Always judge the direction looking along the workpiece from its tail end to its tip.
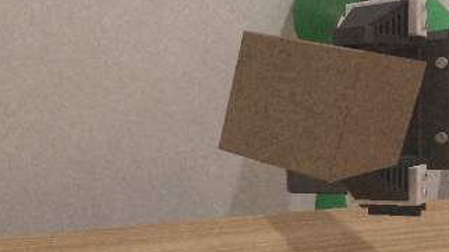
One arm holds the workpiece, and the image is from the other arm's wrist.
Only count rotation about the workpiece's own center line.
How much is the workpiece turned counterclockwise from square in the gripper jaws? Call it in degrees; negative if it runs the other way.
16
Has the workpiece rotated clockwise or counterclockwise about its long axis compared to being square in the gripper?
Counterclockwise
